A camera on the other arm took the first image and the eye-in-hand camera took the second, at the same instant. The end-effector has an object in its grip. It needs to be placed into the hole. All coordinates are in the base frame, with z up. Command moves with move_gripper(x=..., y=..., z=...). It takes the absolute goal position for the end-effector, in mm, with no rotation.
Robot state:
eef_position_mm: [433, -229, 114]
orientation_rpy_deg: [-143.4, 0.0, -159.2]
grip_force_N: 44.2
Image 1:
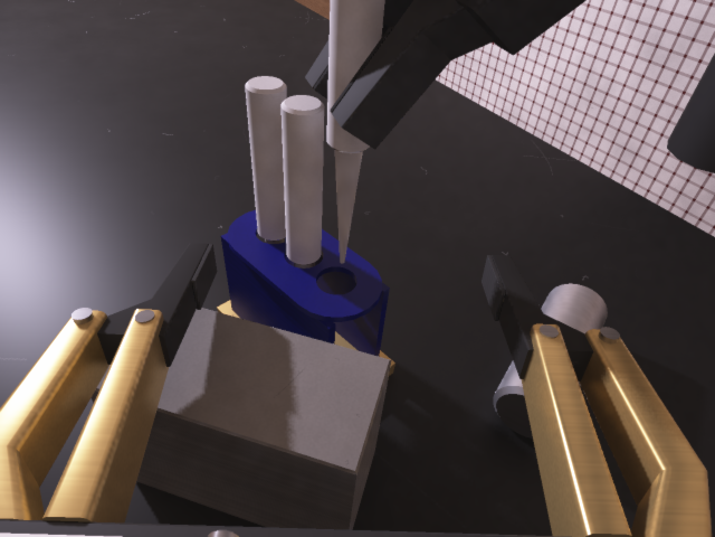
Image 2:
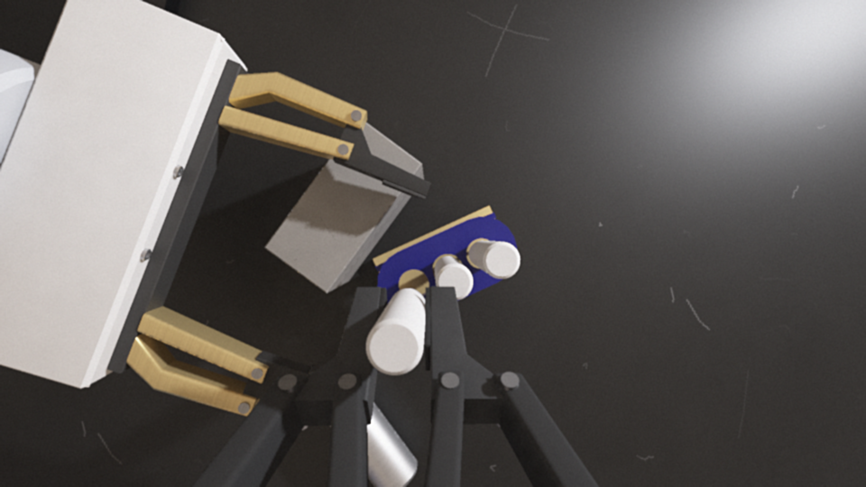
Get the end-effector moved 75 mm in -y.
move_gripper(x=433, y=-304, z=114)
